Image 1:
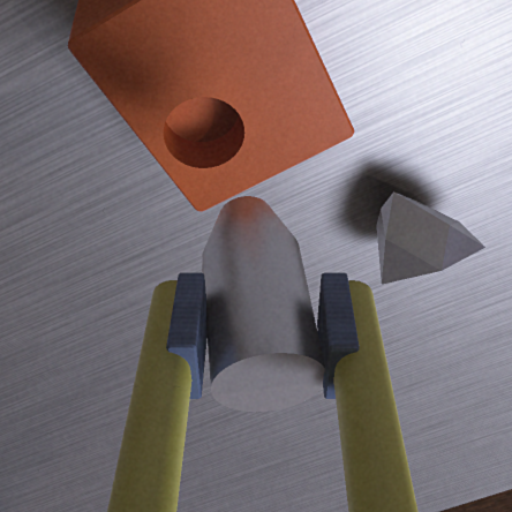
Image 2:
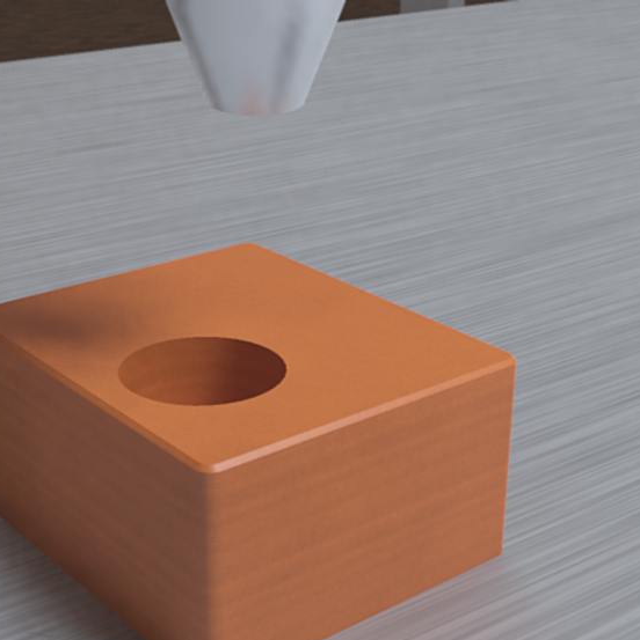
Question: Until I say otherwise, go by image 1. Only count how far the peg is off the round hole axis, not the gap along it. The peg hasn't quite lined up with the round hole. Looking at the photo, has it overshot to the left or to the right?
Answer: It has overshot to the right.
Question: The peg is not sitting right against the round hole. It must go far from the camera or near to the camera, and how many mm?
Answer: Near to the camera, by 1.1 mm.
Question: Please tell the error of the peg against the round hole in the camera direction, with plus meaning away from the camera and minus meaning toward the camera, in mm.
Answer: +1.1 mm
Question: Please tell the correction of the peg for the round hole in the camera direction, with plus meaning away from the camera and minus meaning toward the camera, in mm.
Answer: -1.1 mm
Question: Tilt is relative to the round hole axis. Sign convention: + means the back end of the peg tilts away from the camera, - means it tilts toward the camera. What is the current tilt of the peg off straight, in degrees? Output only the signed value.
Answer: +6
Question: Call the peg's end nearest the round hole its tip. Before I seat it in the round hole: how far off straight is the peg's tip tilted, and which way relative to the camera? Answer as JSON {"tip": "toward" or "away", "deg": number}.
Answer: {"tip": "toward", "deg": 6}
